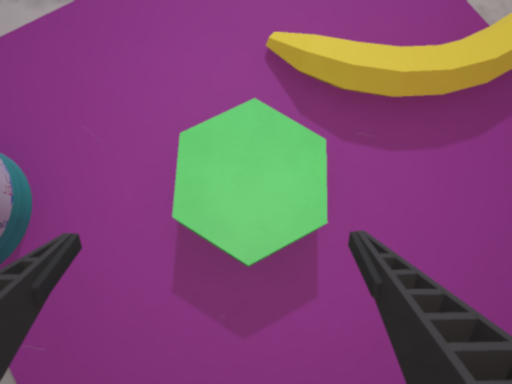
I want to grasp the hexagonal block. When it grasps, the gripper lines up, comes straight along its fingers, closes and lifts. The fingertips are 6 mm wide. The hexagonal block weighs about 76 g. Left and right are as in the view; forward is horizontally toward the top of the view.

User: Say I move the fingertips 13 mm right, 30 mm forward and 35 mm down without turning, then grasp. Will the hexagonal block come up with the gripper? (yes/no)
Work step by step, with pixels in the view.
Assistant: Open fingertips: (149, 184) and (350, 183)
Their height above the table: 10 mm
Way in: clear.
The fingers overlap it by 18 mm from their tips.
Width at the pads: 66 mm
Once gripped, the pads press on it head-on.
Weight: about 76 g
Center of mass: (251, 183)
The pads can hold that.
Answer: yes

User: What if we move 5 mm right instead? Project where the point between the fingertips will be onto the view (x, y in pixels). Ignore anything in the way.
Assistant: (231, 239)

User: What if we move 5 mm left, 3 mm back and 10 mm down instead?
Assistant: (206, 249)

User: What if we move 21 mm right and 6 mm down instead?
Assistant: (272, 240)

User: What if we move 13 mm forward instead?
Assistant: (217, 202)

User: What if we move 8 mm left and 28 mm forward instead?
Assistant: (198, 163)

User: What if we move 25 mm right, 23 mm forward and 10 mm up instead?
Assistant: (289, 169)
